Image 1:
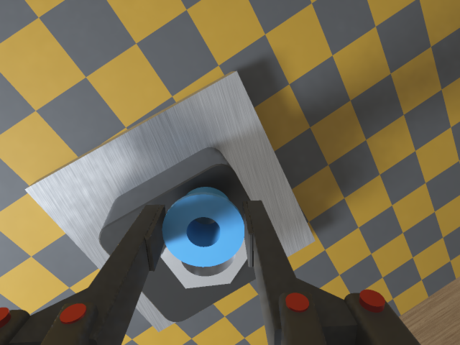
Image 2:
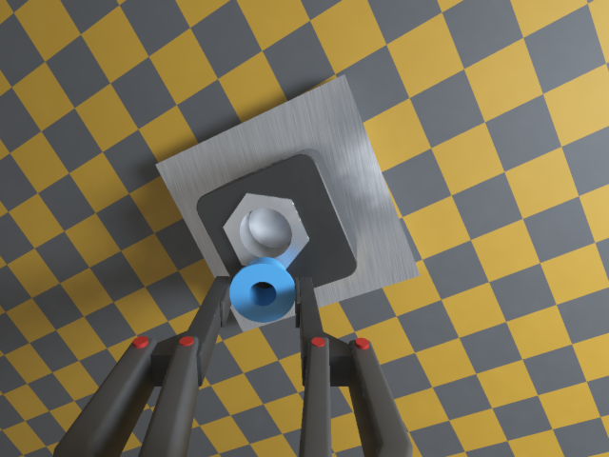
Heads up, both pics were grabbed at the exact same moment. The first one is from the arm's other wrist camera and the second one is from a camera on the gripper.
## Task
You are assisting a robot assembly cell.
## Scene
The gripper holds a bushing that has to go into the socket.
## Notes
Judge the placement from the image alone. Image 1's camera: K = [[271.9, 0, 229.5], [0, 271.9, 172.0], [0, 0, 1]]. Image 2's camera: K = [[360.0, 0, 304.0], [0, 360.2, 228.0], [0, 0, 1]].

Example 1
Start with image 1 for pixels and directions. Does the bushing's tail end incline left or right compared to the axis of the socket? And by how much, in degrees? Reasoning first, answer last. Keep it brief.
Leading end at (206, 211)
10 mm back along its center line: (204, 222)
If it were straight, that would be at (209, 222)
The difference has a component of 4.3 px left
At about 2.53 px/mm, that's 4.3 / 2.53 = 1.7 mm
Its tail end leans asin(1.7 / 10) = 10° that way, so its leading end points right
=> Left, 10°

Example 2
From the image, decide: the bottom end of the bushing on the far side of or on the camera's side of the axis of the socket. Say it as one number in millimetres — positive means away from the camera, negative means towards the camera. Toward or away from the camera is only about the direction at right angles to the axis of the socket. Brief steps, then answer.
Image 1: leading end at (206, 211), socket at (209, 252)
Image 2: leading end at (265, 277), socket at (265, 233)
Let g be the gap along the axis, d the offset away from image 1's camera, and s the offset to the right in image 1
s ≈ 3.2 mm
In image 1 it looks -17.0 mm out along the axis: 0.59 g + 0.81 d - 0.02 s = -17.0
In image 2 it looks 17.8 mm out along the axis: 0.39 g - 0.66 d + 0.64 s = 17.8
Solving: g = 2.2 mm, d = -22.5 mm
=> -22.5
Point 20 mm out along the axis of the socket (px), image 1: (215, 282)
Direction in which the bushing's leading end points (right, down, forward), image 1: [-0.03, -0.32, 0.95]
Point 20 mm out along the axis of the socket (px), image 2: (254, 247)
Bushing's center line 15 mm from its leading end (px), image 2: (263, 291)
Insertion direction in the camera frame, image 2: [0.14, -0.30, 0.95]
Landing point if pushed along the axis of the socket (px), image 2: (266, 275)
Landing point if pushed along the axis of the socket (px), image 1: (205, 209)

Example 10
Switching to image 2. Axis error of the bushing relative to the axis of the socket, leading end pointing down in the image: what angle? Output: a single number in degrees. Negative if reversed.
-1

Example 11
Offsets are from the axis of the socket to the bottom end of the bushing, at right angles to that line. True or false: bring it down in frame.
False

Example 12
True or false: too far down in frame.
True
